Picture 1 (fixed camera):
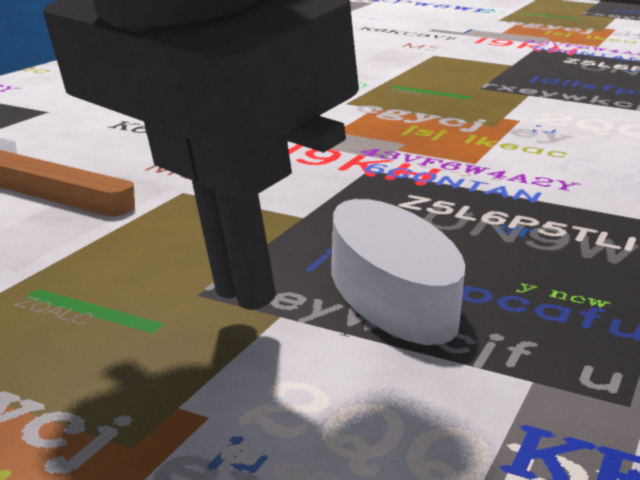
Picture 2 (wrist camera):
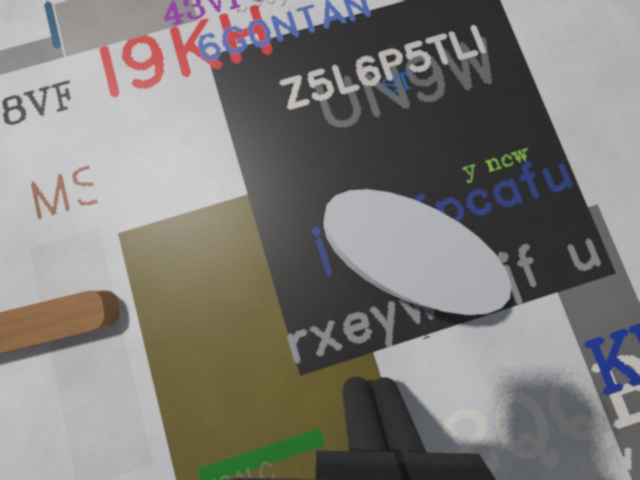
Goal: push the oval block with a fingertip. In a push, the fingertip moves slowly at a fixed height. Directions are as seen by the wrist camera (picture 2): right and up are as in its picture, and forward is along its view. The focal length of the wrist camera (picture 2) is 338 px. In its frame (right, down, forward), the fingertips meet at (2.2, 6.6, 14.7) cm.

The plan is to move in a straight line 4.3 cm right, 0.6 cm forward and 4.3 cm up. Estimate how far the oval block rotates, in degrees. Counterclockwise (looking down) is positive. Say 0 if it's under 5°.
24
